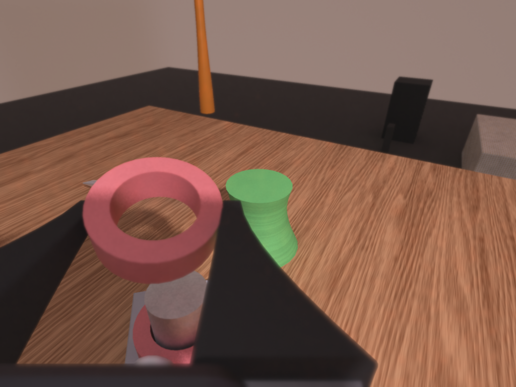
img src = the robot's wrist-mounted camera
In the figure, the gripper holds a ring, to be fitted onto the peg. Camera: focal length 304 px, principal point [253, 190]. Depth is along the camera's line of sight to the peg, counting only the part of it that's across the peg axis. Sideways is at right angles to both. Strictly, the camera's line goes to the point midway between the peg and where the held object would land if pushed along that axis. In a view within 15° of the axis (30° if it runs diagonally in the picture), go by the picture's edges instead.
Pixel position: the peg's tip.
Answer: [176, 291]
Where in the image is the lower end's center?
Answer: [158, 227]
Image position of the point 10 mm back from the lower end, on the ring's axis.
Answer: [157, 208]
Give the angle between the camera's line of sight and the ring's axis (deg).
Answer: 34
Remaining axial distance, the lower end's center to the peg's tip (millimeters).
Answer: 31.0 mm
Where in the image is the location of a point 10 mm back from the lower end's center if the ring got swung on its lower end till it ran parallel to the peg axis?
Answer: [153, 200]
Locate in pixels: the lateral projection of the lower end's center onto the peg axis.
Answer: [163, 225]
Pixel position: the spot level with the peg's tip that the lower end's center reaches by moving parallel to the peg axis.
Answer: [172, 293]
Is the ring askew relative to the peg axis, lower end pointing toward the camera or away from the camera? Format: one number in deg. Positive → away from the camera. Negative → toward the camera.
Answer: 20
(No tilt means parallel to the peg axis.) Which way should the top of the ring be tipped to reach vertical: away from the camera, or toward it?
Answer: away
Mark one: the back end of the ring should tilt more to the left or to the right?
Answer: left
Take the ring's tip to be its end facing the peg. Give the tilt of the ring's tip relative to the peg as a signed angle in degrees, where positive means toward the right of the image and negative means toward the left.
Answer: -4°
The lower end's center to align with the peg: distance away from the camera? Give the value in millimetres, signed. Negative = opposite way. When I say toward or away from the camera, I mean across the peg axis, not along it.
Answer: 0.1
